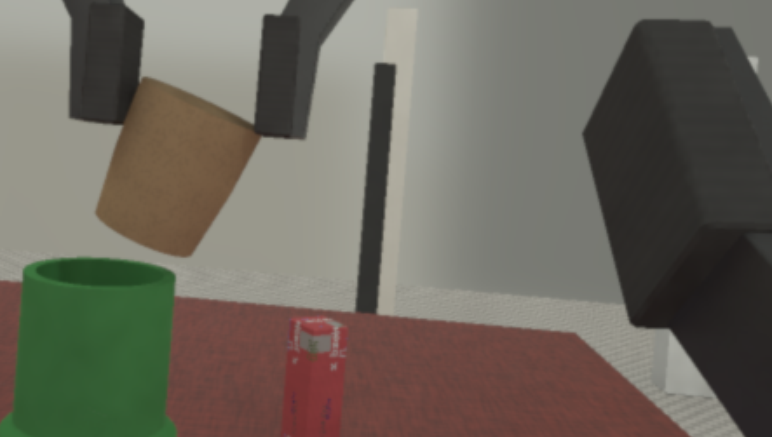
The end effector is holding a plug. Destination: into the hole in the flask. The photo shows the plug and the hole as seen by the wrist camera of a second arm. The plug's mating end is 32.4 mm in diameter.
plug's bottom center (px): x=144, y=232
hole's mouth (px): x=100, y=272
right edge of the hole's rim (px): x=164, y=275
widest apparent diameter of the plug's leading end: 106 px
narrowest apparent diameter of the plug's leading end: 25 px
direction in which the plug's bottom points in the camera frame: [-0.42, 0.90, 0.06]
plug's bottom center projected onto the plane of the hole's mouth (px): x=140, y=275

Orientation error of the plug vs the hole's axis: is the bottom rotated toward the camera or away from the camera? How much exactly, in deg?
5° away

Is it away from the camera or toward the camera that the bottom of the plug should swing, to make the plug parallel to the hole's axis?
toward

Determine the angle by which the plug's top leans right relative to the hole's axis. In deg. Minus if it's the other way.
20

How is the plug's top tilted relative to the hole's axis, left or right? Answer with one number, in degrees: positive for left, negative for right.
-20
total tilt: 21°
